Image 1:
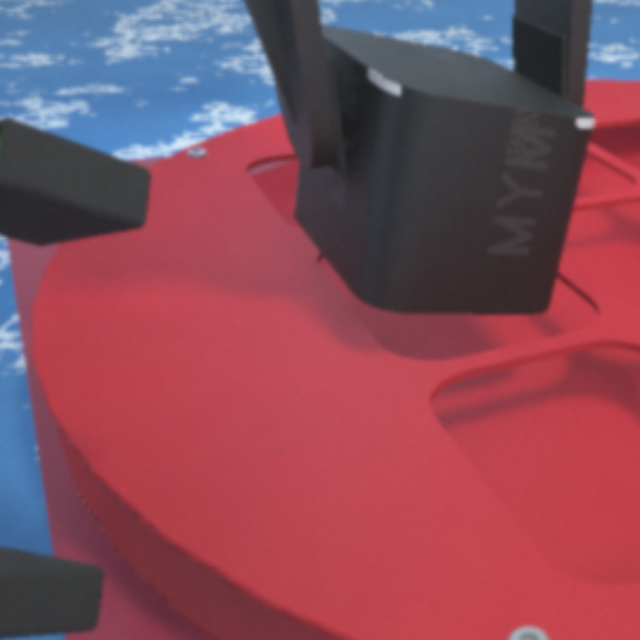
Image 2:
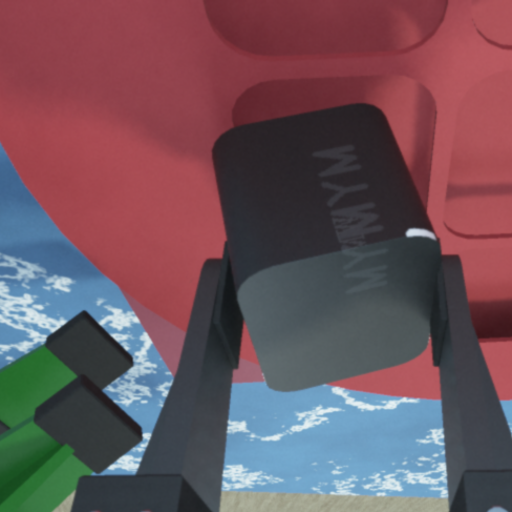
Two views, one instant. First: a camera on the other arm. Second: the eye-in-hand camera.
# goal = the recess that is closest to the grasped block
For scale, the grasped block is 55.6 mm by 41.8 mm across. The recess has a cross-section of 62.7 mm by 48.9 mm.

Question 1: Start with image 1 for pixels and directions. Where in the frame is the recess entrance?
[453, 282]
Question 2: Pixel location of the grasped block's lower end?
[419, 259]
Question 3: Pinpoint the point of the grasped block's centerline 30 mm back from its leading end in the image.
[442, 118]
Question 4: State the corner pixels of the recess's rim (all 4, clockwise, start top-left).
[304, 246], [492, 218], [620, 321], [399, 371]
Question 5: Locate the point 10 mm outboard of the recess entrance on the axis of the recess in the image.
[452, 240]
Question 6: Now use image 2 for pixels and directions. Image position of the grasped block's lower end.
[308, 196]
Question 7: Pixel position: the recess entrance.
[339, 174]
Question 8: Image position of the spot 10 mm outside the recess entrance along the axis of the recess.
[340, 203]
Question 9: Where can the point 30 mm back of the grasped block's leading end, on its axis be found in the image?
[336, 291]
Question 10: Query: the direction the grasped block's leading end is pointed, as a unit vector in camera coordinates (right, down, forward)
[-0.26, -0.79, 0.56]
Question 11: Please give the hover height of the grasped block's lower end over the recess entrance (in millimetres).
7.0 mm
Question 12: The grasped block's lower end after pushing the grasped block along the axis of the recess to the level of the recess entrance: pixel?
[308, 176]
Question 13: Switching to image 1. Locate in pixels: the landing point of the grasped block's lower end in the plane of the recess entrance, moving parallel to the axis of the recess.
[420, 288]
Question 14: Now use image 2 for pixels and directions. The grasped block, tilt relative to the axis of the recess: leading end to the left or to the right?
Left
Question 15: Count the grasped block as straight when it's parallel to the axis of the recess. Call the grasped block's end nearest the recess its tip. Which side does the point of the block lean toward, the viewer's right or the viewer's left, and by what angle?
The viewer's left, 12°
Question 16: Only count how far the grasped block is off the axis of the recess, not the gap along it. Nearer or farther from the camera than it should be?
farther
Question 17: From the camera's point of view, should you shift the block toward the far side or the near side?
The near side
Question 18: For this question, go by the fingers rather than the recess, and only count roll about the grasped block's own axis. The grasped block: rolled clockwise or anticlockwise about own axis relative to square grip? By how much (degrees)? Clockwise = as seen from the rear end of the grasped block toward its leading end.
0°
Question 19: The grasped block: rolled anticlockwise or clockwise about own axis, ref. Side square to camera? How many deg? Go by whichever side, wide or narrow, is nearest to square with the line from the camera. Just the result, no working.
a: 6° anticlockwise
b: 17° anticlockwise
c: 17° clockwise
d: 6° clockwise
d
